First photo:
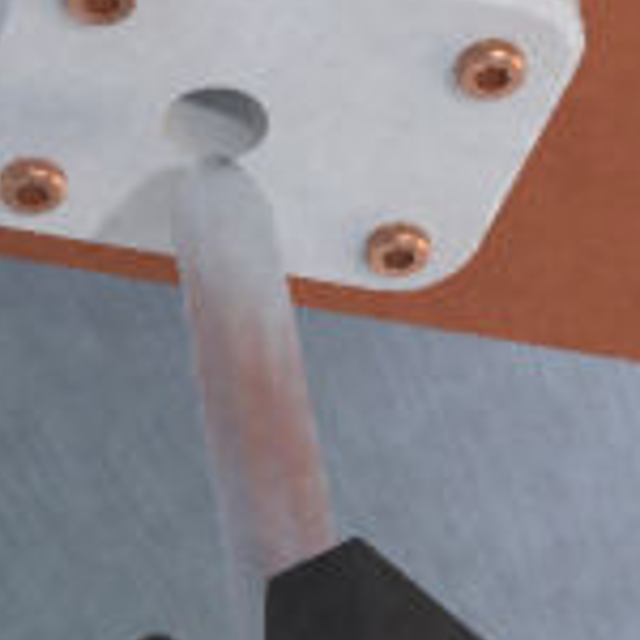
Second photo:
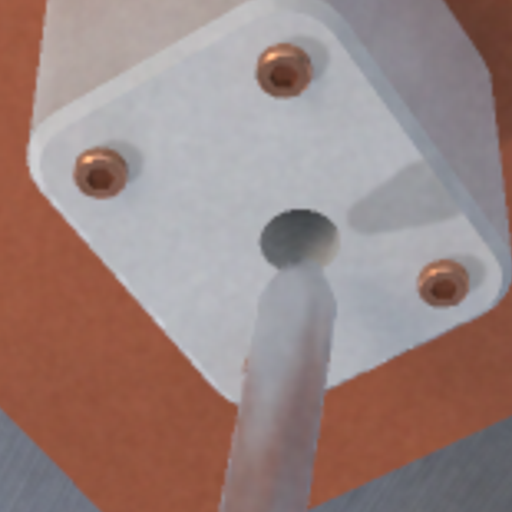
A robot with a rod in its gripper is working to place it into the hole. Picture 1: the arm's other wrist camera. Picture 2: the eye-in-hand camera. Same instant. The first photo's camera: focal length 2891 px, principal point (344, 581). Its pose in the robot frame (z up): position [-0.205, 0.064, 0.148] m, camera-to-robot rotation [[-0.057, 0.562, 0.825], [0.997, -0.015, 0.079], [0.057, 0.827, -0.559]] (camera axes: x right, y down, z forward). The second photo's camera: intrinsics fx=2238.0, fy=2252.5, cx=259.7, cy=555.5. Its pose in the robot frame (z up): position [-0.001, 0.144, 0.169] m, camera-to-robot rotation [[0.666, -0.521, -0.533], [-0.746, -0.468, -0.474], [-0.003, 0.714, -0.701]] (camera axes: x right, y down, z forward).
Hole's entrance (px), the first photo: (215, 124)
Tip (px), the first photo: (215, 178)
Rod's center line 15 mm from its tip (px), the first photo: (248, 367)
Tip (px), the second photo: (302, 276)
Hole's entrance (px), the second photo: (300, 242)
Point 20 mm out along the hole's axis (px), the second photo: (302, 415)
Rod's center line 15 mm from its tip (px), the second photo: (280, 406)
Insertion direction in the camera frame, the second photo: [0.00, -0.71, 0.70]
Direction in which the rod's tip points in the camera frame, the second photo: [0.12, -0.70, 0.70]
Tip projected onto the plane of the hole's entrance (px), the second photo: (302, 242)
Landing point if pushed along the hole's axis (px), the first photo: (212, 125)
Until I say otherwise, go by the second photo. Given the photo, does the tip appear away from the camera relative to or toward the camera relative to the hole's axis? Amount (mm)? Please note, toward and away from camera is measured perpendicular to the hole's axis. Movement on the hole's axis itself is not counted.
0.1 mm away
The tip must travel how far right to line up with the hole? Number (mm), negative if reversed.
-0.2
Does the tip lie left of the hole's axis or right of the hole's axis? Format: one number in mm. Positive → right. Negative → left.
0.2
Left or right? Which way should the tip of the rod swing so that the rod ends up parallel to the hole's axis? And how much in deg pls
7 degrees left
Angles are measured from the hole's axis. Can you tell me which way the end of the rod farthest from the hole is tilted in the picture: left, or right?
Left
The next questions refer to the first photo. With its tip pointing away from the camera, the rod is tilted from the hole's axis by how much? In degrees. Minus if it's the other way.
4
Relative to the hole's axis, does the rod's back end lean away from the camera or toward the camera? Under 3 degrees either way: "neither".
Toward
